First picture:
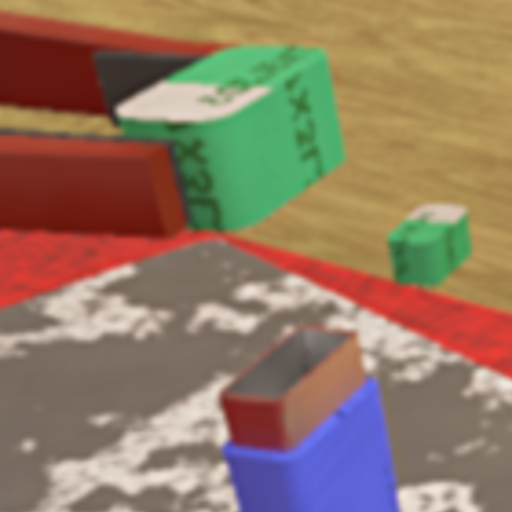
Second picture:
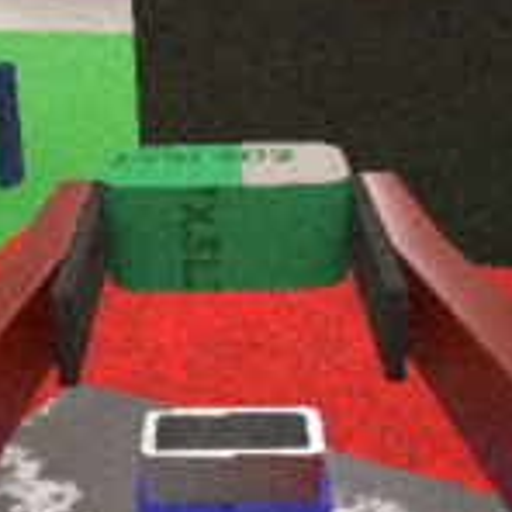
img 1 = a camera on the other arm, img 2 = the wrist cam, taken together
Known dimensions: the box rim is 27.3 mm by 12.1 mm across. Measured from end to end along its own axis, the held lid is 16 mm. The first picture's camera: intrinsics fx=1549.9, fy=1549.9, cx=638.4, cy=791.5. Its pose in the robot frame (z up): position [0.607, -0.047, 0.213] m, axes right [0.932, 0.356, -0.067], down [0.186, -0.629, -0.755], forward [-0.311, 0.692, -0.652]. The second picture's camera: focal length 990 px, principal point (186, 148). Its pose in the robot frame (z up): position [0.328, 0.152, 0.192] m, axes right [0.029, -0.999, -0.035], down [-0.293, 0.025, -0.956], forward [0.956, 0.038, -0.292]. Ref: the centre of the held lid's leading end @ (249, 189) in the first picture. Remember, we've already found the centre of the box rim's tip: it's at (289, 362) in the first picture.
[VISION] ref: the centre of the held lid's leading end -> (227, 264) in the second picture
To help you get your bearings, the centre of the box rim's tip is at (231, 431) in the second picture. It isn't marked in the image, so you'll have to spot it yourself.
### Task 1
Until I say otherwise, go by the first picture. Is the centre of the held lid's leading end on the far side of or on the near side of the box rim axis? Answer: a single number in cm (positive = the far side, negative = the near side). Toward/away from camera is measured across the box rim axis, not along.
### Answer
0.00
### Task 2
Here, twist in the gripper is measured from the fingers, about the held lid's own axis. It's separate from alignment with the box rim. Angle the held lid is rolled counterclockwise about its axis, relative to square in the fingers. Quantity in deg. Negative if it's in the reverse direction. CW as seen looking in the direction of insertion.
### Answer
0.0
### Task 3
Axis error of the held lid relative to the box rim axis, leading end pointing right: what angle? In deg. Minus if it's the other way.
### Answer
0.0
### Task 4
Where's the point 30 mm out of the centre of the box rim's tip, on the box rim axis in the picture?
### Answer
(246, 175)
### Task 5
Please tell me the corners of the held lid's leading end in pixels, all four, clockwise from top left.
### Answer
(133, 226), (256, 147), (358, 154), (243, 236)
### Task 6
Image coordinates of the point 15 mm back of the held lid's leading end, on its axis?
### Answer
(226, 84)
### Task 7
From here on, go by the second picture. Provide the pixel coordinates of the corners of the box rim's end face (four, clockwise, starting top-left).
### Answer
(146, 411), (316, 408), (324, 452), (141, 455)
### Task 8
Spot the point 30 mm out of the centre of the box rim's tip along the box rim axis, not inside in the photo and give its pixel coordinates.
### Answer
(227, 252)
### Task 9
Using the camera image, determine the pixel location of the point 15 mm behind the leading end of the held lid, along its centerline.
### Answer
(225, 167)
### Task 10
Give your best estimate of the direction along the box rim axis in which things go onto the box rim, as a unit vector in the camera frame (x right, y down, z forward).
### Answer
[0.04, 0.96, 0.29]
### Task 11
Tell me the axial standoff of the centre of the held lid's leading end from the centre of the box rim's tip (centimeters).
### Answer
2.80 cm
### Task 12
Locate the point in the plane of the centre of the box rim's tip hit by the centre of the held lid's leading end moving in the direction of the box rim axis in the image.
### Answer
(231, 431)
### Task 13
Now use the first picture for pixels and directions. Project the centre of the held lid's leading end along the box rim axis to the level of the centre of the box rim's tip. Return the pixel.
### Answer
(289, 362)
